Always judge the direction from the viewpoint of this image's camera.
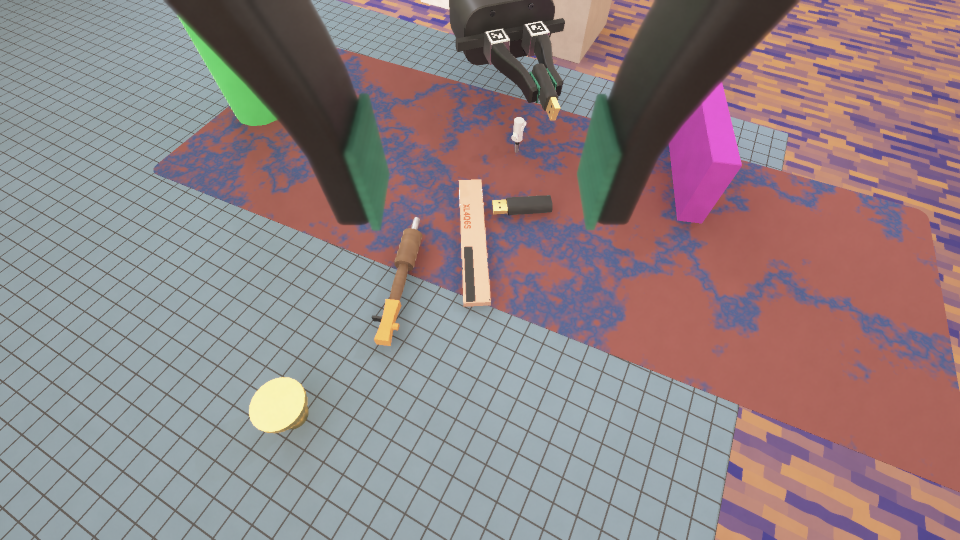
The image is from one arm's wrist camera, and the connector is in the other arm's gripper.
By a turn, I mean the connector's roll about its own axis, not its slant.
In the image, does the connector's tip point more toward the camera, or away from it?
Toward
